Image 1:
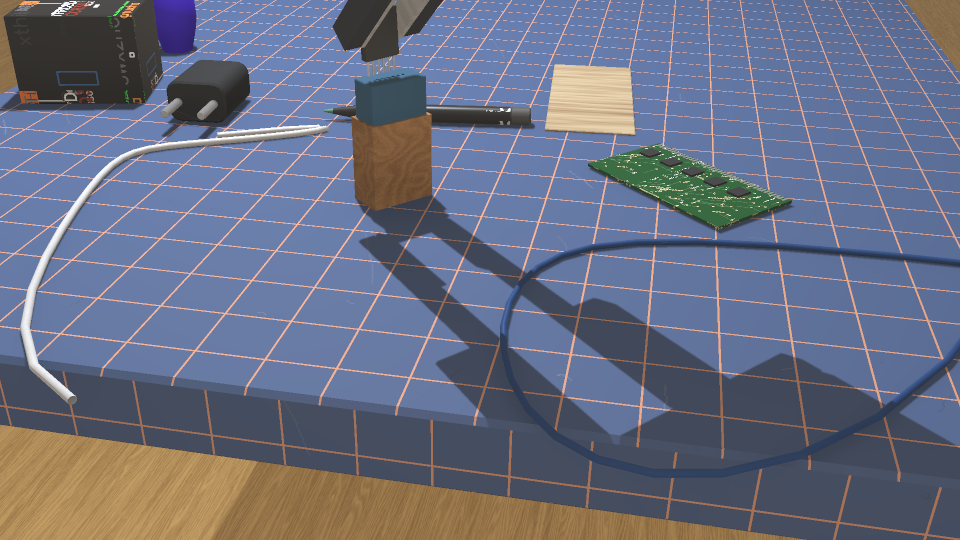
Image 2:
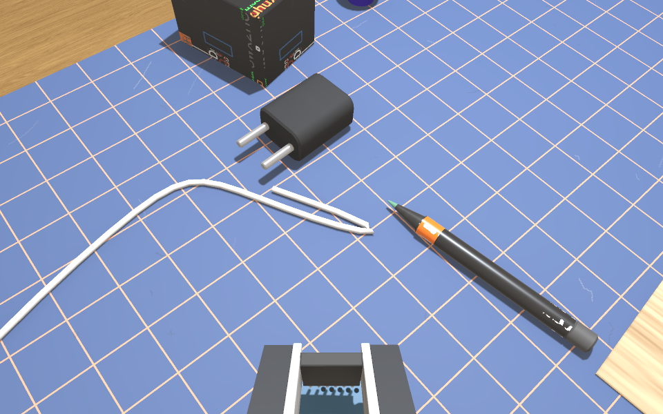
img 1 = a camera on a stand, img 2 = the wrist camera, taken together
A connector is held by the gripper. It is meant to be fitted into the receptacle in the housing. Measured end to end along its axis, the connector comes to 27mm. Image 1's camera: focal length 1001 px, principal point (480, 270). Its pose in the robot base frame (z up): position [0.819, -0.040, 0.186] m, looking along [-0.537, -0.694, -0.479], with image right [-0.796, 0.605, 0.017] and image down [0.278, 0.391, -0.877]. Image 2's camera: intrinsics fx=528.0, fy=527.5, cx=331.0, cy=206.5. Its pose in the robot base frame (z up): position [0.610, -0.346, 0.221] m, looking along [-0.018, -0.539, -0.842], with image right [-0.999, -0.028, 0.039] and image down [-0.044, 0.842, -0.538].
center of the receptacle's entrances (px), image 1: (390, 76)
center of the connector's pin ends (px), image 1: (381, 72)
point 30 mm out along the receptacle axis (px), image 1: (388, 5)
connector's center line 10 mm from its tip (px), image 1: (380, 49)
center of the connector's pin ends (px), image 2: (331, 385)
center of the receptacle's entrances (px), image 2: (344, 390)
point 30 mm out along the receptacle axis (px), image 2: (351, 361)
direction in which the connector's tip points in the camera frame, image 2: [0.00, 0.54, 0.84]
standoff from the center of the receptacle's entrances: 2 mm
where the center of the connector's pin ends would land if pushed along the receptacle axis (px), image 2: (331, 387)
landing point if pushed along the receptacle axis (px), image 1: (381, 78)

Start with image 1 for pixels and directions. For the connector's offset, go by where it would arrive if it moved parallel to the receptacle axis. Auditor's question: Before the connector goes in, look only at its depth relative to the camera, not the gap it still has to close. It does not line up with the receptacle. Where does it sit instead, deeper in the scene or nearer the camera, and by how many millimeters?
Nearer the camera, 2 mm

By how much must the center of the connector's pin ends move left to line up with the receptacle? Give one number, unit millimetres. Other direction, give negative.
-4

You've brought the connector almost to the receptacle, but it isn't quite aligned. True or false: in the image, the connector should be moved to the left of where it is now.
False

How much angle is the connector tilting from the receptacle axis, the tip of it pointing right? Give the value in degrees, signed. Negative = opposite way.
2

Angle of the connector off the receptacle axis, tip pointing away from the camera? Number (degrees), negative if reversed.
1

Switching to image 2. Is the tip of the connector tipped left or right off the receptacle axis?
right

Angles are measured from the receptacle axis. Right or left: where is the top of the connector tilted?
left

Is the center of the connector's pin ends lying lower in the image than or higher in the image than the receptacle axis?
higher

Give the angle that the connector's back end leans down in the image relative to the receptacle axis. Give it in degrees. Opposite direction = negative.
0
